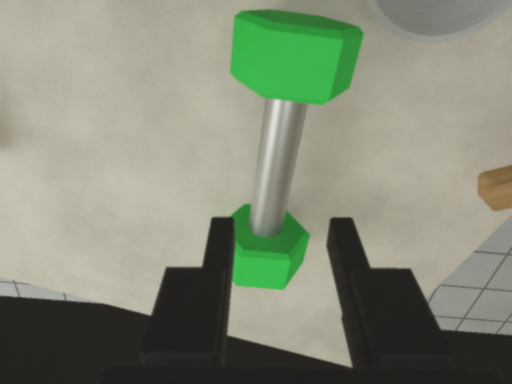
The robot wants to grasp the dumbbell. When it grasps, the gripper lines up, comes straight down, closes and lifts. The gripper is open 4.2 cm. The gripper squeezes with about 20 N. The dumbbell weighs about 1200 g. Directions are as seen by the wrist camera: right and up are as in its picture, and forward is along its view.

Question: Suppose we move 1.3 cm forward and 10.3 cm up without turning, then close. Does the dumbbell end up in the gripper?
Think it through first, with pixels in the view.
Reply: Open fingertips: [237, 19] and [322, 19]
Their height above the table: 3.2 cm
Way in: a finger hits the dumbbell at [333, 46].
Answer: No.

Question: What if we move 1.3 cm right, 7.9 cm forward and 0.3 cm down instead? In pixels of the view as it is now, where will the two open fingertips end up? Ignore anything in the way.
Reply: [260, 222] and [322, 222]

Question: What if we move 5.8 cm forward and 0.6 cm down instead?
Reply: [240, 230] and [308, 231]

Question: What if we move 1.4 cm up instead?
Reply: [235, 201] and [327, 201]

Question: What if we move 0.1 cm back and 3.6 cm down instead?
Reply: [235, 310] and [327, 311]

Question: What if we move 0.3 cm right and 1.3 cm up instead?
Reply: [241, 202] and [334, 203]

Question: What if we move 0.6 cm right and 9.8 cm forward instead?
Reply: [251, 216] and [308, 216]

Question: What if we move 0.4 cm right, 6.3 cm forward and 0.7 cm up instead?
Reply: [246, 209] and [313, 209]

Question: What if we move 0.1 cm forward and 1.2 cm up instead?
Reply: [235, 204] and [326, 204]
